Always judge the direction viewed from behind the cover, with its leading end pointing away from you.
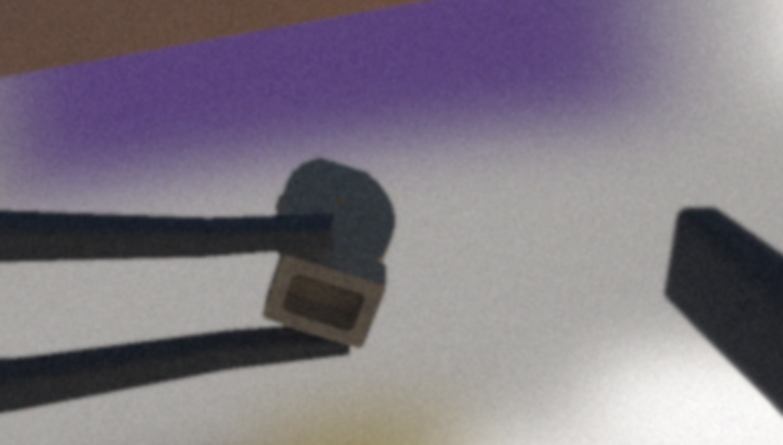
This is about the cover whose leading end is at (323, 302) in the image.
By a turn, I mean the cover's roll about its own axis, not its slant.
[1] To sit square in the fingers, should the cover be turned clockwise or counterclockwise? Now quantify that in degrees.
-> clockwise, 25°
